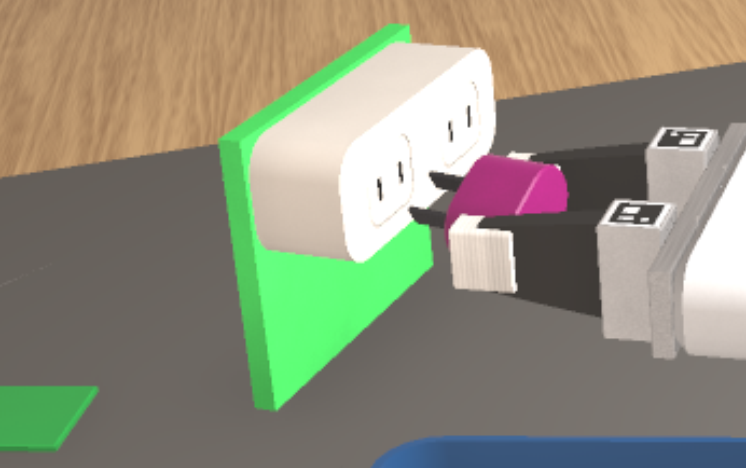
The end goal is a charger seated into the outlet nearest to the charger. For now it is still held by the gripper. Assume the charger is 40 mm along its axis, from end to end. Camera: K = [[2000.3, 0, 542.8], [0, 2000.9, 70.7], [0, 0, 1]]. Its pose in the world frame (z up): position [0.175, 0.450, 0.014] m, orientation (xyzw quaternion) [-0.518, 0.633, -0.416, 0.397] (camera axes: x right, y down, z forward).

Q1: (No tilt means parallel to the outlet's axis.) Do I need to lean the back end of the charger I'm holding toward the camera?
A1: No.
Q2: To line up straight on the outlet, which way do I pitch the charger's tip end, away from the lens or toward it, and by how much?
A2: Toward the lens, 8°
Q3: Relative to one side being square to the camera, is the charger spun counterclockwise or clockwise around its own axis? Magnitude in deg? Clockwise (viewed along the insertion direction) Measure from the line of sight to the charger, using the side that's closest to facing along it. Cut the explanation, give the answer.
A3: 32 deg clockwise
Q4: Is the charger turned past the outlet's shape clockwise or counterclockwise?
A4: counterclockwise
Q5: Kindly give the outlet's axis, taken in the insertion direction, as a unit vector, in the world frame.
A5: [0.54, 0.84, 0.00]
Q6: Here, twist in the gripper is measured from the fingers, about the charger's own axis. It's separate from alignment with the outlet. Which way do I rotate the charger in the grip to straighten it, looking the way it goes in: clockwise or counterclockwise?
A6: clockwise
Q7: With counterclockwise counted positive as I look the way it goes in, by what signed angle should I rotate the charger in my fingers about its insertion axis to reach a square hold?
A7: -30°
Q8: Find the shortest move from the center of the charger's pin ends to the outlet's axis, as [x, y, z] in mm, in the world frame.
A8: [3.9, -2.5, 1.6]
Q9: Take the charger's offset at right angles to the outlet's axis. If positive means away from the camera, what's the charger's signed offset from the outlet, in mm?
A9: -3.5 mm
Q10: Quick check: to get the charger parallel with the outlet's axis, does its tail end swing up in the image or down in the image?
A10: up
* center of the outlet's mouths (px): (390, 180)
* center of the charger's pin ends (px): (422, 196)
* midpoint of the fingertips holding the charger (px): (483, 217)
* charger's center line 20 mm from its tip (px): (480, 207)
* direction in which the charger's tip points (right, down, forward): [-0.84, -0.12, 0.53]
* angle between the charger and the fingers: 15 deg
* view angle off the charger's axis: 55 deg
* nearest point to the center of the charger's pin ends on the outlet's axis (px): (429, 185)
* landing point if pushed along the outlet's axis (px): (383, 192)
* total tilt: 8 deg
